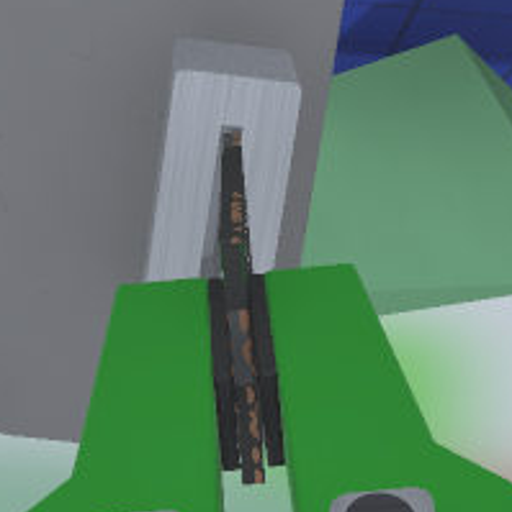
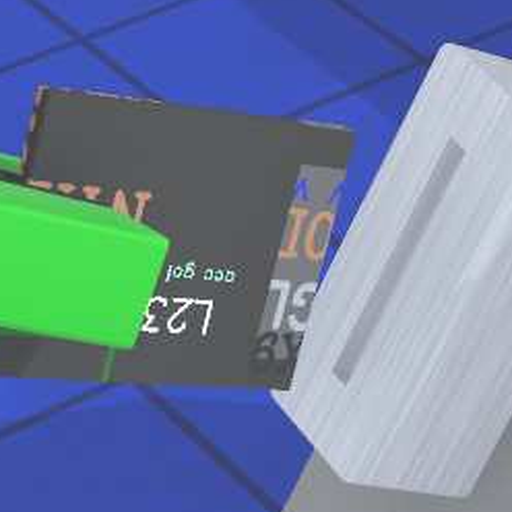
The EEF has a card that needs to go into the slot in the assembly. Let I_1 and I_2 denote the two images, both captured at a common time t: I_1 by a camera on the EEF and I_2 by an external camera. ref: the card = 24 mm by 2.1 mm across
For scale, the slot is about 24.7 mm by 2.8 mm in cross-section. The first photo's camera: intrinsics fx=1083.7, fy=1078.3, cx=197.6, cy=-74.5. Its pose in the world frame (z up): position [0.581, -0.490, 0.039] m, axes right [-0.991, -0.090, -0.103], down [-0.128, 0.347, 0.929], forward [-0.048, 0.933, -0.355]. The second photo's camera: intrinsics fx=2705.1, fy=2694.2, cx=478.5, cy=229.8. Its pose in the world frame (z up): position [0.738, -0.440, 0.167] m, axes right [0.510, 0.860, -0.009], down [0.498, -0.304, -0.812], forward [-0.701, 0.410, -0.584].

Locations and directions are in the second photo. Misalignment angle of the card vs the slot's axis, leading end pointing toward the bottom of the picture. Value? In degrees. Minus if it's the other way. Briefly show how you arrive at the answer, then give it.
Leading end at (317, 259)
10 mm back along its center line: (227, 250)
If it were straight, that would be at (226, 240)
The difference has a component of 9.8 px toward the bottom of the picture
At about 11.63 px/mm, that's 9.8 / 11.63 = 0.8 mm
Its rear end leans asin(0.8 / 10) = 5° that way, so its leading end points toward the top of the picture
Final answer: -5
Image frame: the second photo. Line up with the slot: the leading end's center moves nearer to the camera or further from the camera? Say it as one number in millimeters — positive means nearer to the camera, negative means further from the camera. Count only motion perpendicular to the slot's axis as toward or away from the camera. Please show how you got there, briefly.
The second photo: leading end at (317, 259), slot at (397, 262)
The first photo: leading end at (240, 227), slot at (218, 216)
Let g be the gap along the axis, d the offset away from the second photo's camera, and s the offset downward in the second photo
s ≈ 1.1 mm
In the second photo it looks 7.0 mm out along the axis: 0.77 g + 0.63 d = 7.0
In the first photo it looks 2.5 mm across the axis (right is positive): 0.98 d - 0.19 s = 2.5
Solving: g = 6.8 mm, d = 2.8 mm
Final answer: +2.8
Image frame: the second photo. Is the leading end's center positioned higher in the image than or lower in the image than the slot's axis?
Lower
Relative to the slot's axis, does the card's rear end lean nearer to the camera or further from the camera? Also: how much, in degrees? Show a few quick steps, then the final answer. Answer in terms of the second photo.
Leading end at (317, 259)
10 mm back along its center line: (227, 250)
If it were straight, that would be at (226, 240)
The difference has a component of 2.3 px nearer to the camera
At about 6.84 px/mm, that's 2.3 / 6.84 = 0.3 mm
Its rear end leans asin(0.3 / 10) = 2° that way, so its leading end points further from the camera
Final answer: Nearer, 2°
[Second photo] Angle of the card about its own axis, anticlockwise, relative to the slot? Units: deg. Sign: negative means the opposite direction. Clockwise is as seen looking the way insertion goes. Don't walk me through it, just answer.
+13
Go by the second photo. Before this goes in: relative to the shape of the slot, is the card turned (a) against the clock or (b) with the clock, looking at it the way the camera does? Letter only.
a
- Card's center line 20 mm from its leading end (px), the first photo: (241, 304)
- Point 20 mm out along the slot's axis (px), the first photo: (226, 298)
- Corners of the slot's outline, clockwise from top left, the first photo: (221, 124), (243, 127), (216, 305), (194, 302)
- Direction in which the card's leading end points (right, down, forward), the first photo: [0.03, -0.12, 0.99]
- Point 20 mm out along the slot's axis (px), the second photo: (217, 225)
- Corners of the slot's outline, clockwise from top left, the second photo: (450, 136), (466, 151), (345, 386), (331, 369)
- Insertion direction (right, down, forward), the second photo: [0.74, 0.16, 0.65]
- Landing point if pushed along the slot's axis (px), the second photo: (376, 270)
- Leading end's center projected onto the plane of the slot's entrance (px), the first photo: (237, 203)
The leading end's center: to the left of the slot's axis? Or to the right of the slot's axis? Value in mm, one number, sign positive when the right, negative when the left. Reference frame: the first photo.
+2.5
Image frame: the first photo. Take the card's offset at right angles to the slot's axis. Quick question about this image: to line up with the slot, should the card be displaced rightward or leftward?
It should be displaced leftward.
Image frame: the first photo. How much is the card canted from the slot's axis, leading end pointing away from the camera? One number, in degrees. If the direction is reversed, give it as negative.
+4
